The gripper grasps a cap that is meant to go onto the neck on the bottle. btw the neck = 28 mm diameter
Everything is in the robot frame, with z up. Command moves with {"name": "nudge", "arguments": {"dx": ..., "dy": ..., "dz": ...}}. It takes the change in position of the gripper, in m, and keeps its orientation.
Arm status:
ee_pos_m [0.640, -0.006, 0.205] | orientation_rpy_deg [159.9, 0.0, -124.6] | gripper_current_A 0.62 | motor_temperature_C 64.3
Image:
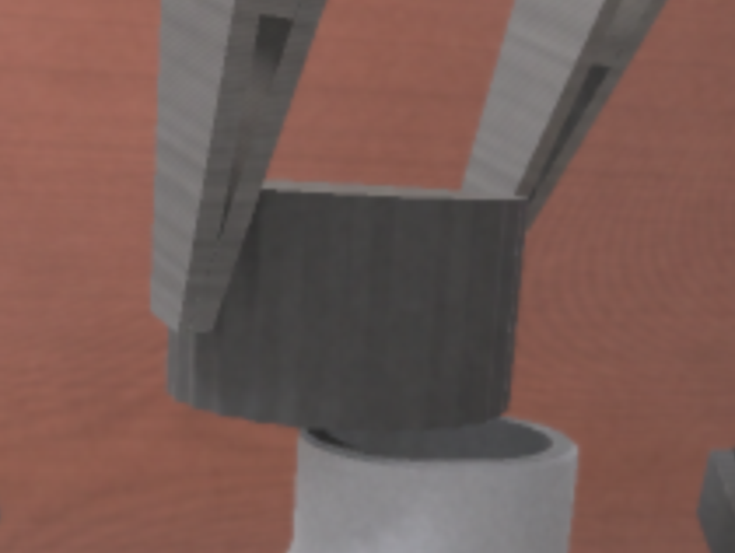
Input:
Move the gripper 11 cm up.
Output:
{"name": "nudge", "arguments": {"dx": 0.000, "dy": 0.000, "dz": 0.110}}
